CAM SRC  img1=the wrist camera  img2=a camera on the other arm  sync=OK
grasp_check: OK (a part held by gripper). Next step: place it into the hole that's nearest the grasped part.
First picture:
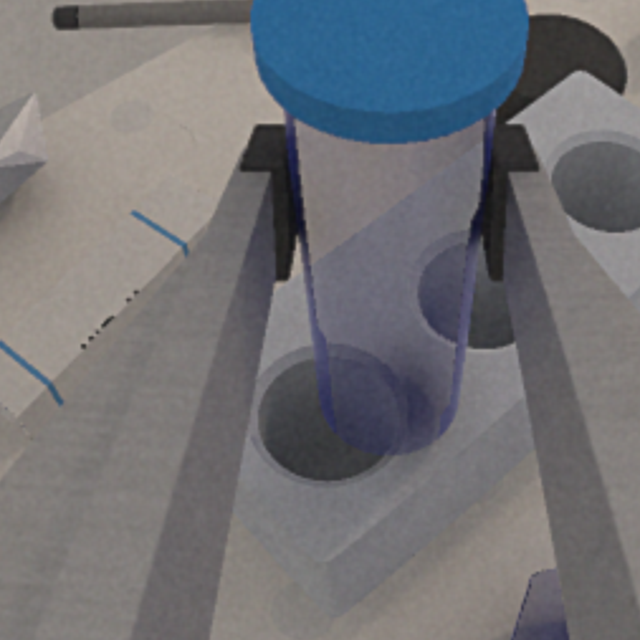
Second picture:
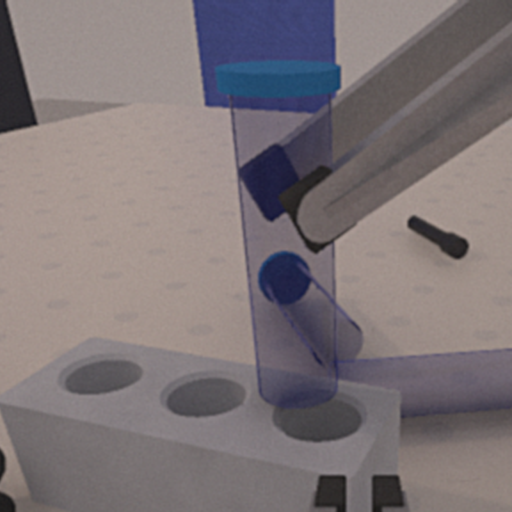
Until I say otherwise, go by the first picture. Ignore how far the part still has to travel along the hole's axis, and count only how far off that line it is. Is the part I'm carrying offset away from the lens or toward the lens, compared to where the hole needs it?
It's offset away from the lens.

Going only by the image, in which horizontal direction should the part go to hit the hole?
Leftward

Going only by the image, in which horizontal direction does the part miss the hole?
Rightward

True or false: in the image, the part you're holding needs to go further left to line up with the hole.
True
